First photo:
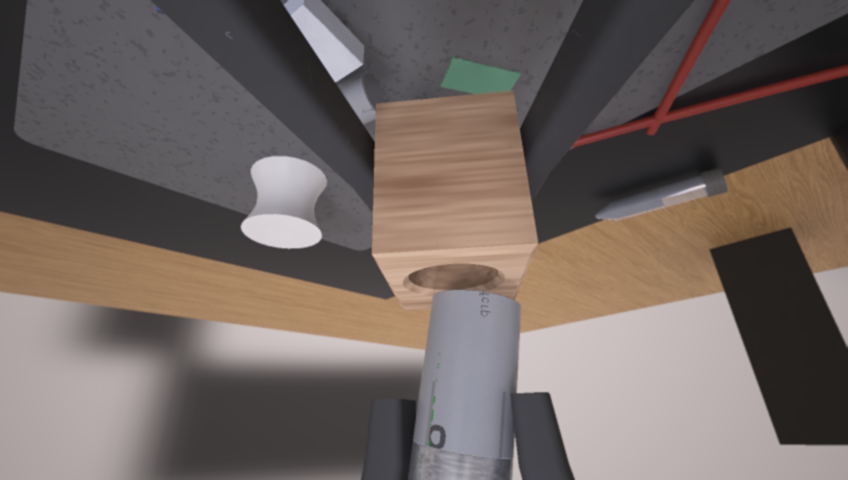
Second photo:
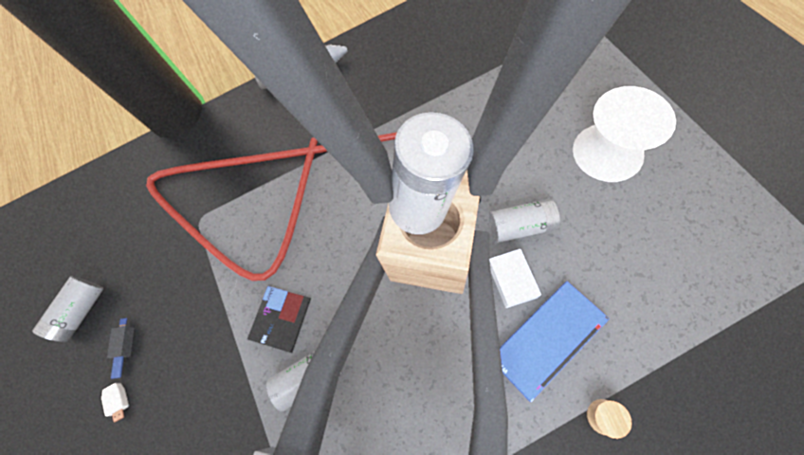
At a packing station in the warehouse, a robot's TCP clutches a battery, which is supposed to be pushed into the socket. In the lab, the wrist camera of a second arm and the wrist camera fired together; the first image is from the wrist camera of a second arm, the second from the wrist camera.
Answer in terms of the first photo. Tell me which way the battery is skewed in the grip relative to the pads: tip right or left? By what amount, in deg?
10° right

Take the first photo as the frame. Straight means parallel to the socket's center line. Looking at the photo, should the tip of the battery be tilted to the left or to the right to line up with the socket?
To the left.

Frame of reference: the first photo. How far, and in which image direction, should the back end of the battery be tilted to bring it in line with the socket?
10° to the right

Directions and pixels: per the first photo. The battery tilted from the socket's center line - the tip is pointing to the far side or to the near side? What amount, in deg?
1° to the near side

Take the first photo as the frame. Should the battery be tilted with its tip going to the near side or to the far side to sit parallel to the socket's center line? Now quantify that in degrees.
1° to the far side

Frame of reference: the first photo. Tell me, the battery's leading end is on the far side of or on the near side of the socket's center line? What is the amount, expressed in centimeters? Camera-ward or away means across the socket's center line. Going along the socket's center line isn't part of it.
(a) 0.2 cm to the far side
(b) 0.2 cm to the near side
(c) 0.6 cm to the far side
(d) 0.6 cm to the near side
a

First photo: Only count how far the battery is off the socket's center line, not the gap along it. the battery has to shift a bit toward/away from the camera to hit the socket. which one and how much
toward, 2 mm

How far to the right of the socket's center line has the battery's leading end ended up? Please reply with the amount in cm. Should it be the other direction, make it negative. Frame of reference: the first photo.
0.6

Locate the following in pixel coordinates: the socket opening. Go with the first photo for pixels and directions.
x=453, y=282

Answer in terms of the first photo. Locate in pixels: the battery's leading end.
x=476, y=301

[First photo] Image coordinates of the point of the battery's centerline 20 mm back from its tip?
x=469, y=372

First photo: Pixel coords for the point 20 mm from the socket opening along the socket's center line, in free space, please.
x=457, y=350

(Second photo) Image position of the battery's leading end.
x=417, y=207

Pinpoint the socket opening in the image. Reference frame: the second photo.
x=431, y=218

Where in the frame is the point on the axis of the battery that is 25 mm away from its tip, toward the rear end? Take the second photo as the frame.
x=424, y=181

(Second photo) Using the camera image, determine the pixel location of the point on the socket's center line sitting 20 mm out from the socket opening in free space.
x=429, y=199

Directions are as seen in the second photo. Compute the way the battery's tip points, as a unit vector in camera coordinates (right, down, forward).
[-0.07, 0.35, 0.93]

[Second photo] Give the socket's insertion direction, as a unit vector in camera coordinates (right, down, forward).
[0.11, 0.36, 0.93]

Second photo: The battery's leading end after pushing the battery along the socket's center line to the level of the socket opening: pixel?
x=418, y=212

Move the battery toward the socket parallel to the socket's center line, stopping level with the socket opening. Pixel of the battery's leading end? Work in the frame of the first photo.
x=474, y=282

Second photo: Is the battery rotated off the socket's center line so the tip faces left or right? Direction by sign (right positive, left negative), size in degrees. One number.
-10

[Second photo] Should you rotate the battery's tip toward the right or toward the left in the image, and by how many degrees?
Toward the right, 10°
